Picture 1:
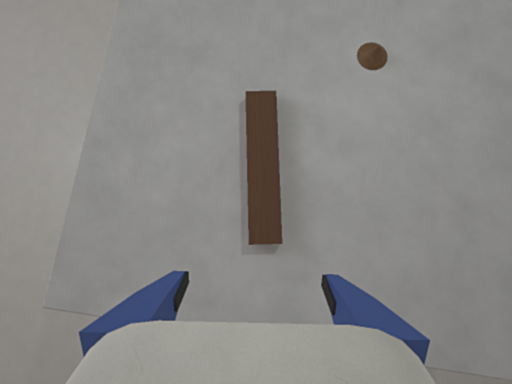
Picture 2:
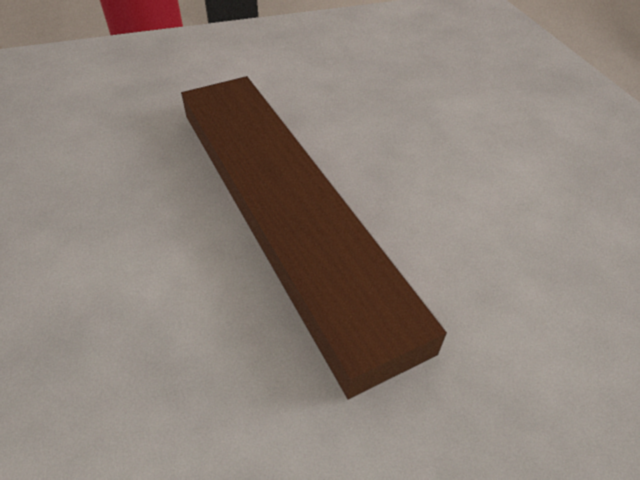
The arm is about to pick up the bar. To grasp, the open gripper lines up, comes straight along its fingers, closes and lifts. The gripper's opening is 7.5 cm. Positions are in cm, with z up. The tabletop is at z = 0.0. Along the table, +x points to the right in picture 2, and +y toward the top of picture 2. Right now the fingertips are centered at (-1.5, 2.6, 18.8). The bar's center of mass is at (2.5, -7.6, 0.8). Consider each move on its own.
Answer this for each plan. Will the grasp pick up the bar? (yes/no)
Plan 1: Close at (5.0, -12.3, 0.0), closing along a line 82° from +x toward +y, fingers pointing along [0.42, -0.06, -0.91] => no
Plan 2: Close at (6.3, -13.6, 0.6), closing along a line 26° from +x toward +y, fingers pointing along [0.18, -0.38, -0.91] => yes
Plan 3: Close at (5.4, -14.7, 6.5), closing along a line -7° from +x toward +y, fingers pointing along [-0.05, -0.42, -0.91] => no
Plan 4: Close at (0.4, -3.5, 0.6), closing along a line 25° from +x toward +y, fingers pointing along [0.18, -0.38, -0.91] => yes
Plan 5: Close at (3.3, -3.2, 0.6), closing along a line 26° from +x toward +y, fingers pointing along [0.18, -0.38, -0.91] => no
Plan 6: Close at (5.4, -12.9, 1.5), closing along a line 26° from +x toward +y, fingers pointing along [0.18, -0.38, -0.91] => yes
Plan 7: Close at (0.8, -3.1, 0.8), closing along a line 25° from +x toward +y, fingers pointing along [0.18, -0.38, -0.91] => yes
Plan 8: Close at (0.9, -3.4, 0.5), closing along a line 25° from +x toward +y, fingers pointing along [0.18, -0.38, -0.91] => yes
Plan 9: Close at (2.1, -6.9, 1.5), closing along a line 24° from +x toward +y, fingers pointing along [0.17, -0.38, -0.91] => yes
